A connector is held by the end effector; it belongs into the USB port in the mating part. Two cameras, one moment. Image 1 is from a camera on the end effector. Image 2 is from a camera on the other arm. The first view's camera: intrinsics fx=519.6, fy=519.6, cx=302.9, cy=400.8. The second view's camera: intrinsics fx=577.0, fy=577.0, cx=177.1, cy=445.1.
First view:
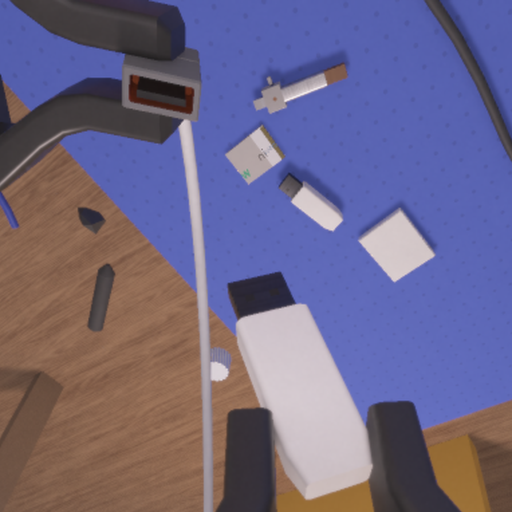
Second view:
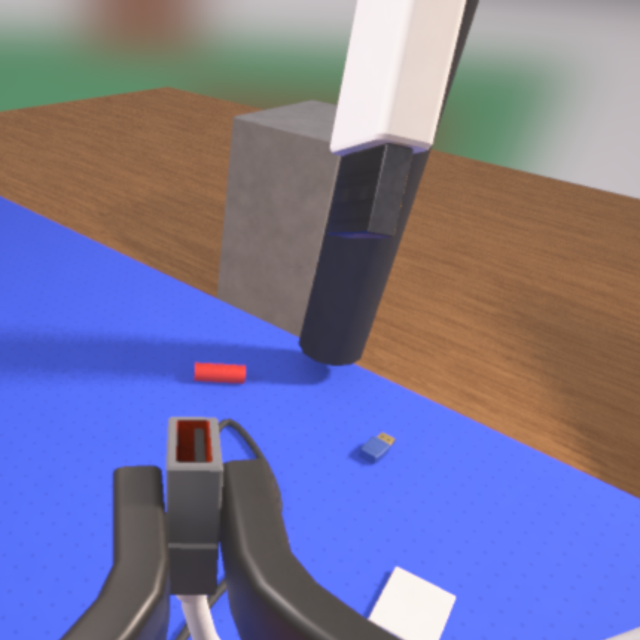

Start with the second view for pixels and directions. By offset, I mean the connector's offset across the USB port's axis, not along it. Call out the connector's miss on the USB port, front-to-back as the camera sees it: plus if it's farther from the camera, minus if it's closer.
+25.3 mm

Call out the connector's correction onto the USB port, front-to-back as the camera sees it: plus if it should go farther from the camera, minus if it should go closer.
-25.3 mm

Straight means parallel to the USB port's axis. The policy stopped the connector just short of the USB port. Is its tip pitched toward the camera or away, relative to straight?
Its tip is pitched toward the camera.

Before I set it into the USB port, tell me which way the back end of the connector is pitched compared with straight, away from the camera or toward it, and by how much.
Away from the camera by 14.1°

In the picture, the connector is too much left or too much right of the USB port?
Too much right

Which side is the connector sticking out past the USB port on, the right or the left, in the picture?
right

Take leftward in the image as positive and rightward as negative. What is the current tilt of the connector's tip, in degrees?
4.8°
